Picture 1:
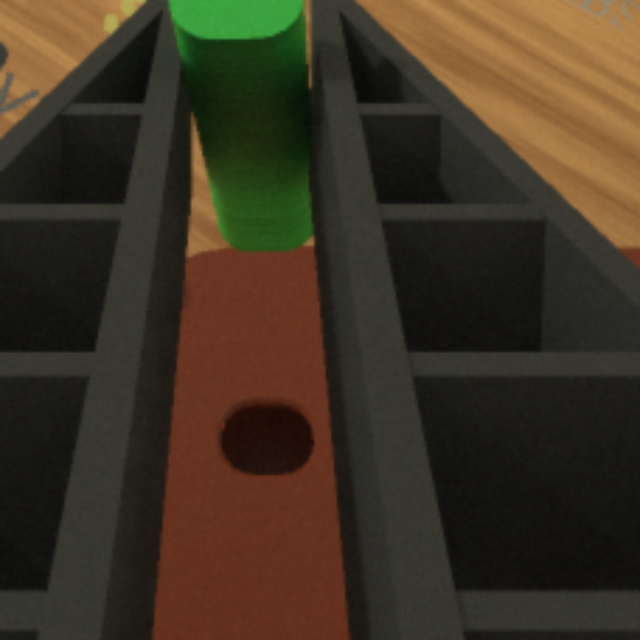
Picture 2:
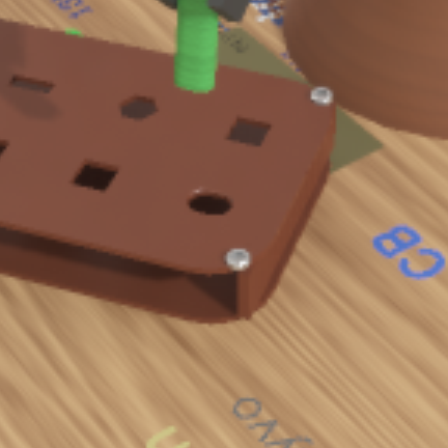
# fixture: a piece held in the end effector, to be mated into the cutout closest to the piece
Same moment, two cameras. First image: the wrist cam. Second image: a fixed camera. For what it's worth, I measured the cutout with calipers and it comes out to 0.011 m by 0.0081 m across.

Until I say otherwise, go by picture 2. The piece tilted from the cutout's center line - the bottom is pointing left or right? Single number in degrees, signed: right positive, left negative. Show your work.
Bottom at [194, 82]
20 mm back along its center line: [198, 10]
If it were straight, that would be at [191, 12]
The difference has a component of 6.4 px right
At about 4.39 px/mm, that's 6.4 / 4.39 = 1.5 mm
Its back end leans asin(1.5 / 20) = 4° that way, so its bottom points left
Answer: -4

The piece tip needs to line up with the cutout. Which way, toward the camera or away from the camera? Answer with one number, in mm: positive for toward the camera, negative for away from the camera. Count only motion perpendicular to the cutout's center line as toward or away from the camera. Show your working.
Picture 2: bottom at [194, 82], cutout at [209, 201]
Picture 1: bottom at [267, 218], cutout at [267, 437]
Let g be the gap along the axis, d the offset away from picture 2's camera, and s the offset to the right in picture 2
s ≈ -2.9 mm
In picture 2 it looks 27.8 mm out along the axis: 0.75 g + 0.66 d = 27.8
In picture 1 it looks 20.1 mm out along the axis: 0.26 g - 0.88 d - 0.39 s = 20.1
Solving: g = 44.5 mm, d = -8.4 mm
Answer: -8.4

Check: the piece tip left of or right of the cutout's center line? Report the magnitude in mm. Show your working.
Bottom at [194, 82], cutout at [209, 201]
Gap along the axis ≈ 44.7 mm
Pushed straight in, it lands at [198, 224]
Its miss has a component of 11.8 px left
Scale that way ≈ 4.01 px/mm
Offset = 11.8 / 4.01 = 2.9 mm
Answer: Left, 2.9 mm
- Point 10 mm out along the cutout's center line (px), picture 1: [268, 413]
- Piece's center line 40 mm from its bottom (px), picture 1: [243, 46]
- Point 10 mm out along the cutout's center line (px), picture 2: [208, 171]
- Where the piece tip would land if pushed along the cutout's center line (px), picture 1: [264, 362]
